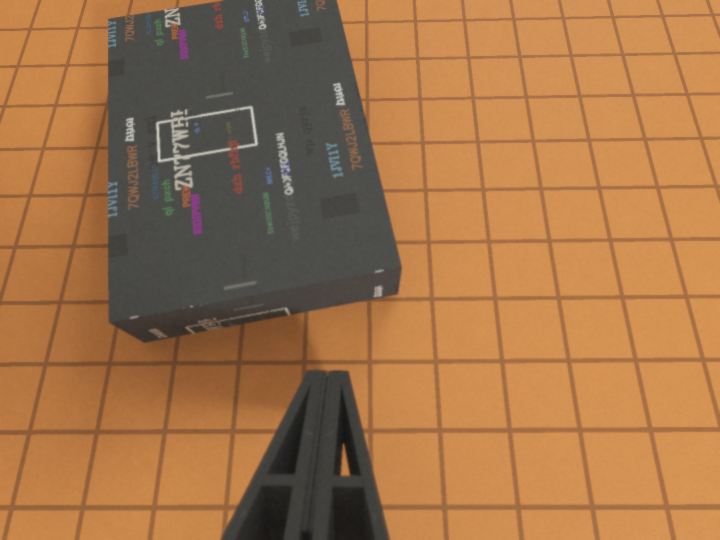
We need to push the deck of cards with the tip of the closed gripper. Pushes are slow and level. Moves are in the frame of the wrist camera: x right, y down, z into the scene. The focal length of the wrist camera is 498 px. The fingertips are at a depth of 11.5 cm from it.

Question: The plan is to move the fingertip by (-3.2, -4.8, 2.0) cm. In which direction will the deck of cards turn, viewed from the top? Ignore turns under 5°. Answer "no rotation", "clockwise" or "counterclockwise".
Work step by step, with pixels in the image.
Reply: The push goes from (329, 399) to (216, 204).
In the image, it goes mostly up.
The center of mass is at (245, 149).
The push's line passes left of the center of mass.
Pushing up, left of the center of mass, turns it clockwise.
Answer: clockwise
